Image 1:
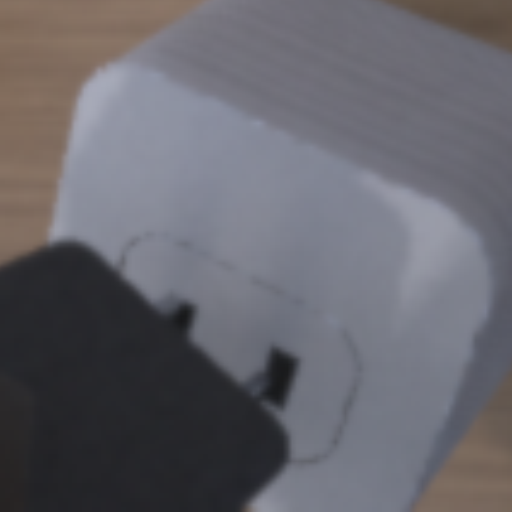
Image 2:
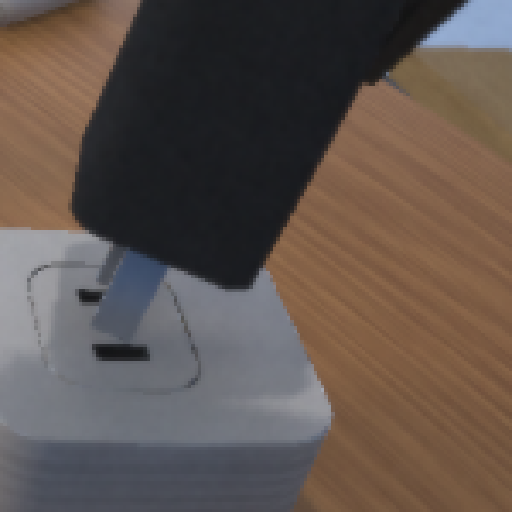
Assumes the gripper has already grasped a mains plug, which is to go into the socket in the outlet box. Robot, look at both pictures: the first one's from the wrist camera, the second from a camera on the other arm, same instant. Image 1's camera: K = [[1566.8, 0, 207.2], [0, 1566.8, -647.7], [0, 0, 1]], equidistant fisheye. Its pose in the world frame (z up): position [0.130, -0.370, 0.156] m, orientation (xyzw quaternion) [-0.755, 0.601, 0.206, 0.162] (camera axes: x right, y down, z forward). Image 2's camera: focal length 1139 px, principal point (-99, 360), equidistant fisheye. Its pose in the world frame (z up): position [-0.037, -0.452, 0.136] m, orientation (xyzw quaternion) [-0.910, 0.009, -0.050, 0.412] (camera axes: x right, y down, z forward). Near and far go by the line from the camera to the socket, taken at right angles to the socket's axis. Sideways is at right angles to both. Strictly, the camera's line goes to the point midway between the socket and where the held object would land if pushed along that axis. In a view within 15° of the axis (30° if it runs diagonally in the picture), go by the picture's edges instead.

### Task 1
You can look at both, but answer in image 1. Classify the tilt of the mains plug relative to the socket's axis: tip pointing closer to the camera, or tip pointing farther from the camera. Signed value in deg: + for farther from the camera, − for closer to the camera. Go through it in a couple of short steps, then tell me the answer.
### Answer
Tip at (207, 352)
30 mm back along its center line: (49, 453)
If it were straight, that would be at (41, 503)
The difference has a component of 35.4 px closer to the camera
At about 6.19 px/mm, that's 35.4 / 6.19 = 5.7 mm
Its tail end leans asin(5.7 / 30) = 11° that way, so its tip points farther from the camera
Answer: +11
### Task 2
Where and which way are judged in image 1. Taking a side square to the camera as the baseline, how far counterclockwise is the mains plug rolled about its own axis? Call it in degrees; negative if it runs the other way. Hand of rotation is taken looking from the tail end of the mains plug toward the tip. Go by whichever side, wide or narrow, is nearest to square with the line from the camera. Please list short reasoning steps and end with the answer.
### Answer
Across its tip, its midline runs from (159, 309) to (255, 395)
Square to the camera, that would run from (168, 301) to (246, 403)
So it's rolled about 12° counterclockwise
Answer: +12
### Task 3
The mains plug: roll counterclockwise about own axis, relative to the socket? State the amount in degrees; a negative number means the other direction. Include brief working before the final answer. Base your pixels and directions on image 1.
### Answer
Across its tip, its midline runs from (159, 309) to (255, 395)
Matched to the socket, that would run from (152, 322) to (263, 382)
So it's rolled about 16° clockwise
Answer: -16
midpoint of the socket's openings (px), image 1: (226, 353)
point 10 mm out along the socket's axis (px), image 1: (177, 400)
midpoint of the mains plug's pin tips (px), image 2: (111, 310)
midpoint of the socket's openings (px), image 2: (112, 324)
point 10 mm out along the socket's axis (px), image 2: (126, 269)
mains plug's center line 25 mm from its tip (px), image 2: (181, 170)
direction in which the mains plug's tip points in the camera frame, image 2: [-0.29, 0.74, 0.60]
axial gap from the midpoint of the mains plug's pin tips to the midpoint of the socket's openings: 1.3 mm
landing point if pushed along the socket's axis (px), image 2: (109, 316)
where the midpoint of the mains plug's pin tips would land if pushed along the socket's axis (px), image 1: (213, 346)
